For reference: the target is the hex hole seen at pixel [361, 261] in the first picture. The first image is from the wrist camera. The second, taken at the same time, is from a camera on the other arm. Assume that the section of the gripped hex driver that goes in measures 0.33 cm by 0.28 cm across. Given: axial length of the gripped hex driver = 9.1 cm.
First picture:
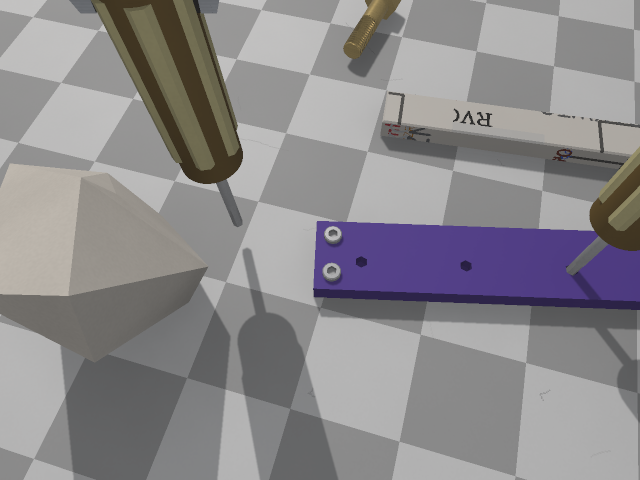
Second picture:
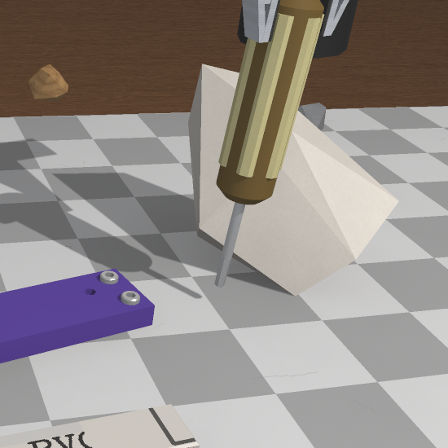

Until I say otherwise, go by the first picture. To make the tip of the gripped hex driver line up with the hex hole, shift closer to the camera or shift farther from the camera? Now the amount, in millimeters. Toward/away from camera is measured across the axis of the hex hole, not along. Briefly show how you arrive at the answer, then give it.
The first picture: tip at x=238, y=223, hex hole at x=361, y=261
The second picture: tip at x=219, y=285, hex hole at x=89, y=291
Let g be the gap along the axis, d the offset away from the first picture's camera, and s the offset to the right in the first picture
s ≈ -38.5 mm
In the first picture it looks 5.9 mm out along the axis: 0.43 g + 0.87 d + 0.25 s = 5.9
In the second picture it looks 5.7 mm out along the axis: 0.85 g - 0.41 d - 0.33 s = 5.7
Solving: g = 0.3 mm, d = 17.7 mm
Answer: closer, 17.7 mm

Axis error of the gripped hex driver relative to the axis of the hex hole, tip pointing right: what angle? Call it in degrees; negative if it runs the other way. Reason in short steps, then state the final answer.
Tip at x=238, y=223
50 mm back along its center line: x=195, y=116
If it were straight, that would be at x=208, y=120
The difference has a component of 13.0 px left
At about 4.16 px/mm, that's 13.0 / 4.16 = 3.1 mm
Its top leans asin(3.1 / 50) = 4° that way, so its tip points right
Answer: 4

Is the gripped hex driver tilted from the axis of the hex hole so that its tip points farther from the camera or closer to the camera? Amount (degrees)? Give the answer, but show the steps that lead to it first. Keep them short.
Tip at x=238, y=223
50 mm back along its center line: x=195, y=116
If it were straight, that would be at x=208, y=120
The difference has a component of 4.7 px farther from the camera
At about 3.17 px/mm, that's 4.7 / 3.17 = 1.5 mm
Its top leans asin(1.5 / 50) = 2° that way, so its tip points closer to the camera
Answer: closer, 2 degrees
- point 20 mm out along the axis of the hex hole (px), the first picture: x=366, y=231
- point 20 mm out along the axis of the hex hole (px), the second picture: x=94, y=234
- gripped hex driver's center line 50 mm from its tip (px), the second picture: x=257, y=137
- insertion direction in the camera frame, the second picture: [-0.06, 0.85, 0.52]
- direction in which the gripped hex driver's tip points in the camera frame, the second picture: [-0.13, 0.85, 0.50]
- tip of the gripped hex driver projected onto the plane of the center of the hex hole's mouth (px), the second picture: x=219, y=285
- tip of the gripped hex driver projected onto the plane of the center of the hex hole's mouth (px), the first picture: x=238, y=223

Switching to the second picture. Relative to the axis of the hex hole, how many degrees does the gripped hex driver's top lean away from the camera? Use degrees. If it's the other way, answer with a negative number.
1

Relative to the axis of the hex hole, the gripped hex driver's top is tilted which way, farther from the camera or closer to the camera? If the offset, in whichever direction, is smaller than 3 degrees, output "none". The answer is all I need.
none
